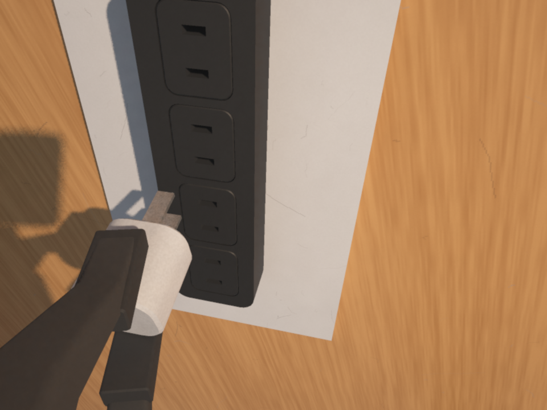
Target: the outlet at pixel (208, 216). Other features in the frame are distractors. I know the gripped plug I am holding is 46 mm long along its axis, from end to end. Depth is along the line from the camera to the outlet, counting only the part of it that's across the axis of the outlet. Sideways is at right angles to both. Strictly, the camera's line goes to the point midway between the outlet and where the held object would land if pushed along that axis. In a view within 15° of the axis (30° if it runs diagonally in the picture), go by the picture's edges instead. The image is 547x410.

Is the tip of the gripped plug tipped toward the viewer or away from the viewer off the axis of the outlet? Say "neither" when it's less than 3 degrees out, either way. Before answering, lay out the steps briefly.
If it were straight, the gripped plug would be seen about 45° from end-on
It's seen about 56° from end-on
Its back end leans 56 - 45 = 11° away from the viewer, so its tip points toward the viewer
Answer: Toward
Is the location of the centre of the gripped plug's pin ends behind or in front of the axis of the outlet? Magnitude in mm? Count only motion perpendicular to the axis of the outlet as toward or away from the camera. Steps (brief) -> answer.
Tip at (170, 204), outlet at (208, 216)
Gap along the axis ≈ 8.5 mm
Pushed straight in, it lands at (179, 191)
Its miss has a component of 6.0 px toward the viewer
Scale that way ≈ 1.86 px/mm
Offset = 6.0 / 1.86 = 3.2 mm
Answer: In front, 3.2 mm
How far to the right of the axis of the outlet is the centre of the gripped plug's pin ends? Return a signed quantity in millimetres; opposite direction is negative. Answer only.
-14.8
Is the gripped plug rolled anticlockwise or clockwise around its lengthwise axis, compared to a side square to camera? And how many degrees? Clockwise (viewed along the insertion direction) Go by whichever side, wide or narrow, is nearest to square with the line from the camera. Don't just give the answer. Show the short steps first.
Across its tip, its midline runs from (162, 202) to (178, 205)
Square to the camera, that would run from (162, 200) to (178, 207)
So it's rolled about 28° anticlockwise
Answer: Anticlockwise, 28 degrees
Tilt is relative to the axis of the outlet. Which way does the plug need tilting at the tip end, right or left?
Right
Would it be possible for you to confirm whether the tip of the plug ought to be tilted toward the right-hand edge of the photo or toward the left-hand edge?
It ought to be tilted toward the right-hand edge.
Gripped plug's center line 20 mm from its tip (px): (149, 247)
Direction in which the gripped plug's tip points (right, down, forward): [0.20, -0.75, 0.63]
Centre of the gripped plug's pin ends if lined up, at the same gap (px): (201, 229)
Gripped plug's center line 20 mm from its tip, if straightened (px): (145, 238)
